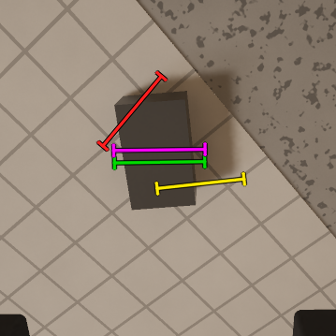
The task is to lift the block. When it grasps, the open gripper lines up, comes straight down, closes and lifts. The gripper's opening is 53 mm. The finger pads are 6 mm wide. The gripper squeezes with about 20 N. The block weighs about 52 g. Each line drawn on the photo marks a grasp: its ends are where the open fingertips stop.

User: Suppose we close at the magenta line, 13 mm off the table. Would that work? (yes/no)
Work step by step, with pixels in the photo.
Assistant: Open fingertips: (113, 150) and (205, 149)
Way in: clear.
The fingers overlap it by 12 mm from their tips.
Width at the pads: 37 mm
Once gripped, the pads press on it head-on.
Weight: about 52 g
Center of mass: (159, 150), 0 mm horizontally from the middle of where it's gripped
The pads can hold that.
Answer: yes
